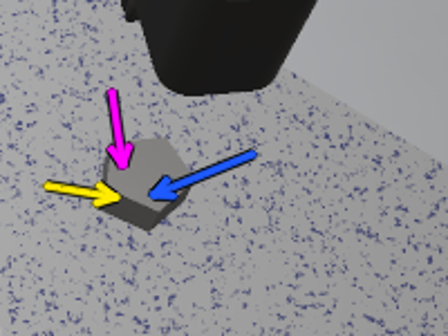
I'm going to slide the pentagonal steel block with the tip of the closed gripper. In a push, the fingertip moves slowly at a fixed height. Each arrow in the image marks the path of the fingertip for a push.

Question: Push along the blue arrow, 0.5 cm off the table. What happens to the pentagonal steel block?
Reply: It slides, and turns clockwise by about 20° (seen from above).
